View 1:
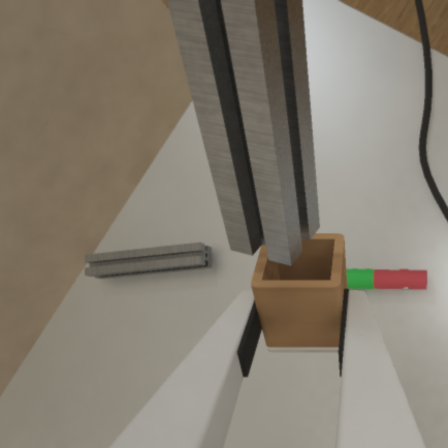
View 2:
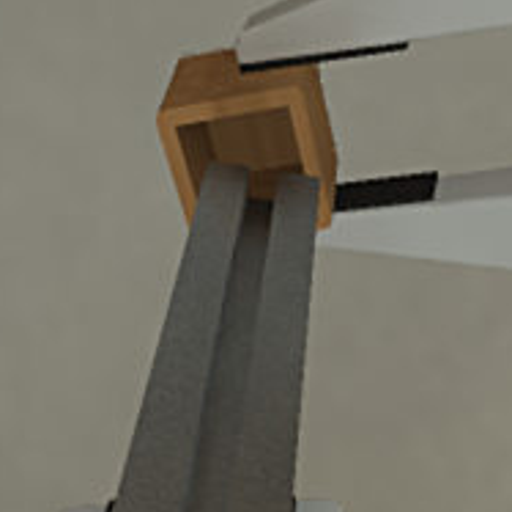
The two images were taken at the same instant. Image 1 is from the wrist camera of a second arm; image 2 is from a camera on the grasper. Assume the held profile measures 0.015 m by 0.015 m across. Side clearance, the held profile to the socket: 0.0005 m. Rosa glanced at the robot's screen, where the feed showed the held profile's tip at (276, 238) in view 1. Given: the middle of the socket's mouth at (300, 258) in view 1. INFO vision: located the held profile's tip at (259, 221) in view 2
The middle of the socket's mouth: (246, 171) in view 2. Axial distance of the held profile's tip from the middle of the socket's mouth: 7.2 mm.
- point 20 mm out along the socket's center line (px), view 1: (289, 185)
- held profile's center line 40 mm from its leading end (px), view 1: (246, 48)
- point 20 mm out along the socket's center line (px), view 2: (231, 236)
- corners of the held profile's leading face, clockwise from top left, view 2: (208, 160), (320, 177), (308, 279), (201, 264)
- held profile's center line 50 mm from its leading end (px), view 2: (226, 418)
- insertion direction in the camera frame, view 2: [0.00, -0.64, 0.77]
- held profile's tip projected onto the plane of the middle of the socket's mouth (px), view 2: (264, 199)
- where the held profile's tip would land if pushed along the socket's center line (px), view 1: (281, 262)
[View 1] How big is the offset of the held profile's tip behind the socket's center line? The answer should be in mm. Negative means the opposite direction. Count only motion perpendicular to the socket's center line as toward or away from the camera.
-0.4
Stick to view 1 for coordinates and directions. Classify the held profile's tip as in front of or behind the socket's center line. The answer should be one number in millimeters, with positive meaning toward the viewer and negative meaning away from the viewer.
0.4
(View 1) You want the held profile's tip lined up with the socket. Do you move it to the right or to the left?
right
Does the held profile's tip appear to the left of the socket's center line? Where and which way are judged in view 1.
yes
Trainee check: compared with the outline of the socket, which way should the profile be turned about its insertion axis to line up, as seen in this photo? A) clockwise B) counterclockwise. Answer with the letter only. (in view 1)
B
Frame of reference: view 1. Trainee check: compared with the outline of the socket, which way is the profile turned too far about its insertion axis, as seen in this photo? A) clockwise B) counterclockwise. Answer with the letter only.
A
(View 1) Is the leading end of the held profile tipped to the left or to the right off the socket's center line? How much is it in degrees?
left, 1 degree
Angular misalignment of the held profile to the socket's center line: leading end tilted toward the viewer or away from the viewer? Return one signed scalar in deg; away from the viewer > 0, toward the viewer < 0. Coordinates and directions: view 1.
1
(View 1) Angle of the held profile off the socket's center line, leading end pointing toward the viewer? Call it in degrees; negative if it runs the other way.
-1
